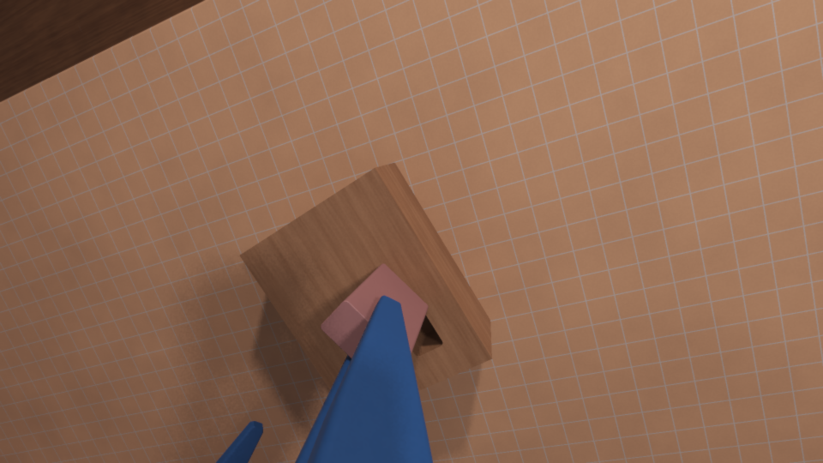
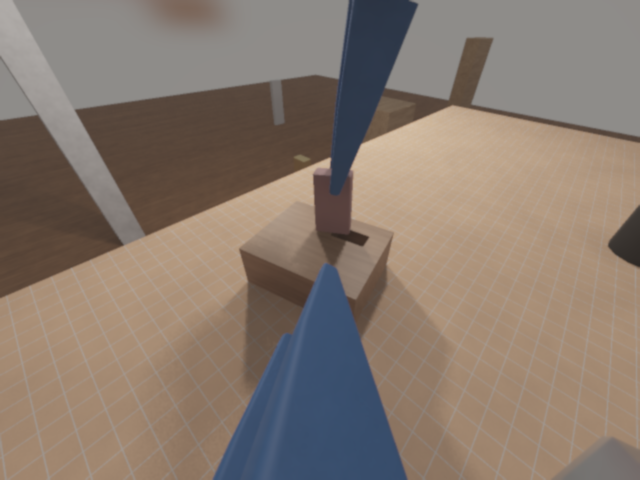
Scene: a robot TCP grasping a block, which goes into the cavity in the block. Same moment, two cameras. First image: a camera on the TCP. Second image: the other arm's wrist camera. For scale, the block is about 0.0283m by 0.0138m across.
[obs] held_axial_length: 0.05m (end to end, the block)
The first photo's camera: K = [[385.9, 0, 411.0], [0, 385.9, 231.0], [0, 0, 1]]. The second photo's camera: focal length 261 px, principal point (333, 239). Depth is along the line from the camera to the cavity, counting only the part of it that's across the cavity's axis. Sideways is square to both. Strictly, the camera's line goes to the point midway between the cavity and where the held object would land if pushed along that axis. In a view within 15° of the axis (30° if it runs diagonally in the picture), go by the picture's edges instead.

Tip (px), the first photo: (396, 294)
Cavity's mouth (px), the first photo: (413, 324)
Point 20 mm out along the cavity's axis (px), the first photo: (404, 347)
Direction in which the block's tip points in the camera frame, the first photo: [0.17, -0.16, 0.97]
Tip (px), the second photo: (333, 228)
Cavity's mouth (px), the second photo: (350, 235)
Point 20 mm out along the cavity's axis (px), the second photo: (352, 216)
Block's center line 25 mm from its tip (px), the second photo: (333, 201)
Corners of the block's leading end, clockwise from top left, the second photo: (319, 222), (351, 225), (348, 234), (315, 230)
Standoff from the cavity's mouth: 1.1 mm
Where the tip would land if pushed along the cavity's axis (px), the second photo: (333, 229)
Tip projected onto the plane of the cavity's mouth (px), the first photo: (396, 293)
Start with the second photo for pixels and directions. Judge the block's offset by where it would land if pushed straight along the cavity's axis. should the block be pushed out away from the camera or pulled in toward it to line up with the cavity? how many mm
pulled in toward the camera, 7.5 mm
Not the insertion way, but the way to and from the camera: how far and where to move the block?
7.5 mm closer to the camera
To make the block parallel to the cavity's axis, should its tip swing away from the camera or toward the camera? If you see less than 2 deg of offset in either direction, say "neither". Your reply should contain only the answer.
Away
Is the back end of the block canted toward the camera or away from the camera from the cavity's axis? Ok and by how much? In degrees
Away, 3.7 deg
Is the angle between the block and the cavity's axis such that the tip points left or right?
Right
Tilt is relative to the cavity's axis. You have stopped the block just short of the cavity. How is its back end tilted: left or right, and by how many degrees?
Left, 2.0°
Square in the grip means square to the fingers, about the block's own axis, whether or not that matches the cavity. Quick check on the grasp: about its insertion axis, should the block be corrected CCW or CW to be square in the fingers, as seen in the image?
CCW
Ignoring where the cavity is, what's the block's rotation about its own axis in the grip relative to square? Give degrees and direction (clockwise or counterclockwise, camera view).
13.3° clockwise
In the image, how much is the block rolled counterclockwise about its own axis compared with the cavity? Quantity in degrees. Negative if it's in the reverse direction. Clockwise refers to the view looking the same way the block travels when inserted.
15.9
